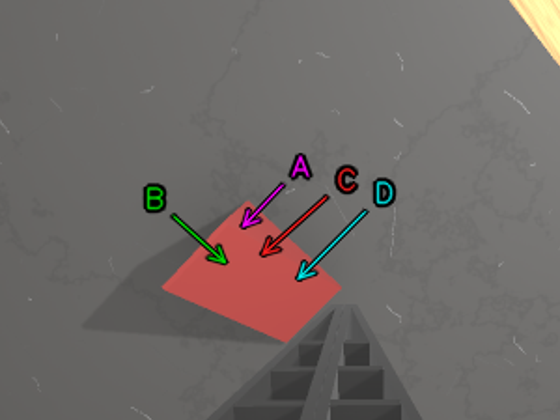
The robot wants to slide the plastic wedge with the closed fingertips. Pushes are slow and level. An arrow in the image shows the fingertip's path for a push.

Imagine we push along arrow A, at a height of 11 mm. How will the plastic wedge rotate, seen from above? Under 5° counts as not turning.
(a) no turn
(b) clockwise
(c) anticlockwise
c
